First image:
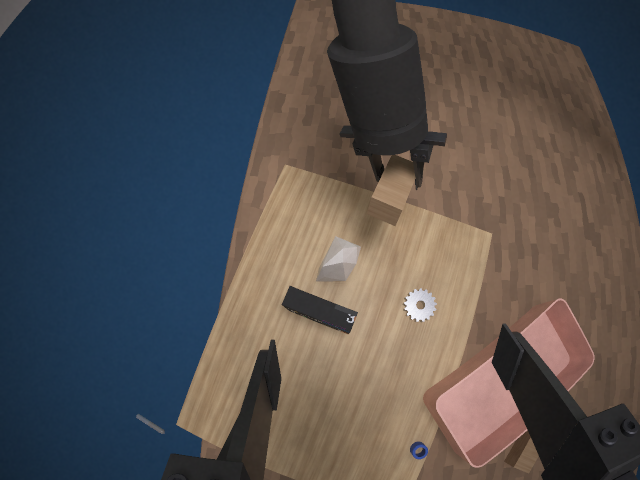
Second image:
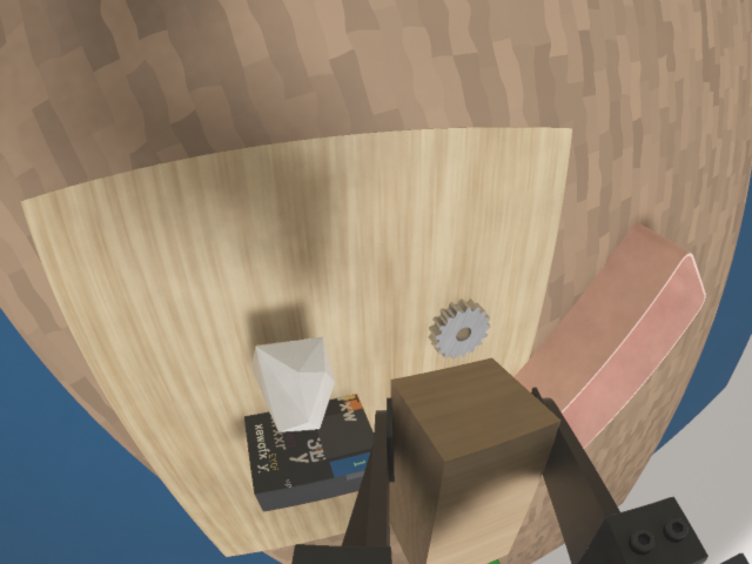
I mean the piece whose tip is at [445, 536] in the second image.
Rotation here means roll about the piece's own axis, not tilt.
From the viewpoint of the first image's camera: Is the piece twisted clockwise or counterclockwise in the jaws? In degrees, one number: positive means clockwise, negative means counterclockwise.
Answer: +20
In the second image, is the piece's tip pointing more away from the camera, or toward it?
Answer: away
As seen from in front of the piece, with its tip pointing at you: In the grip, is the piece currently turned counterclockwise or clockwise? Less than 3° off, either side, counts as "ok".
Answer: clockwise
